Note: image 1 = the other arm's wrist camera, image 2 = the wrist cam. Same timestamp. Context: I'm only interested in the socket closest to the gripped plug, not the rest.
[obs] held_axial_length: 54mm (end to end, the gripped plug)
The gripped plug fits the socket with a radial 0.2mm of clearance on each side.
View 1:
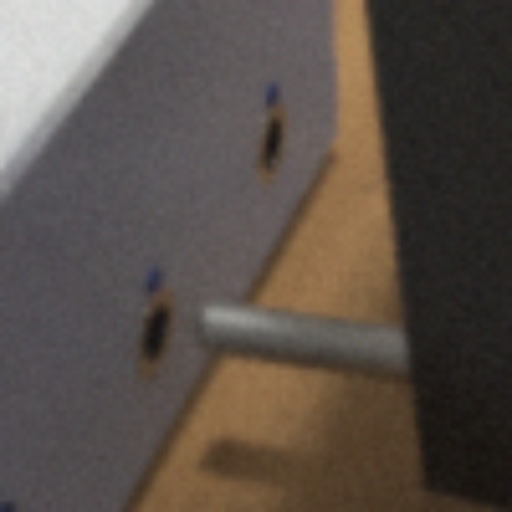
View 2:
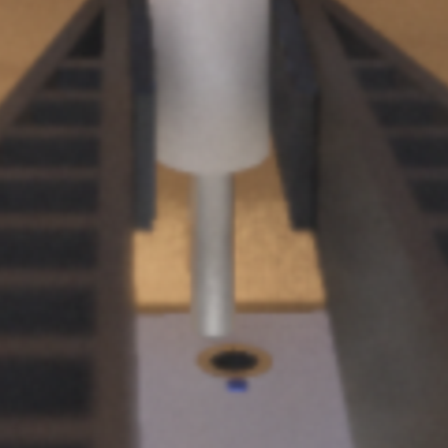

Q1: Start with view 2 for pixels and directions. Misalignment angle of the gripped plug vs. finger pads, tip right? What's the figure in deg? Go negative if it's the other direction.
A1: +2

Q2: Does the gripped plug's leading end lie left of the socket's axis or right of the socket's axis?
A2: left

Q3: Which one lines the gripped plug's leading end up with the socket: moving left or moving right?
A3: right

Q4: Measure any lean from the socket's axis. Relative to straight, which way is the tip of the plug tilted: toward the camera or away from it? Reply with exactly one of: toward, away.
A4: away
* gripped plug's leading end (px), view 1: (203, 325)
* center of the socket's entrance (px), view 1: (156, 333)
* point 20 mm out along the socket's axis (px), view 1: (414, 386)
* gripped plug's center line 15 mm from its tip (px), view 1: (396, 354)
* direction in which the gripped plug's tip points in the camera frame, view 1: [-0.97, -0.09, 0.24]
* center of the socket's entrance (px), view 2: (234, 361)
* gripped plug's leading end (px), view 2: (213, 331)
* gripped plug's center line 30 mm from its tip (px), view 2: (209, 20)
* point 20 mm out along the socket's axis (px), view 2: (235, 155)
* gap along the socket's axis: 3.0 mm
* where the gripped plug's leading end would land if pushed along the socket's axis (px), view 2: (213, 361)
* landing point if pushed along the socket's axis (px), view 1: (166, 318)

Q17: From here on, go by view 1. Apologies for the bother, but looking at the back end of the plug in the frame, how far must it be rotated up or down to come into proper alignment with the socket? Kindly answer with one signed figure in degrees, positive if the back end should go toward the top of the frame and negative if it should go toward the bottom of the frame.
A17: -3°

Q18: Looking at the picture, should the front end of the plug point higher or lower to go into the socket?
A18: higher
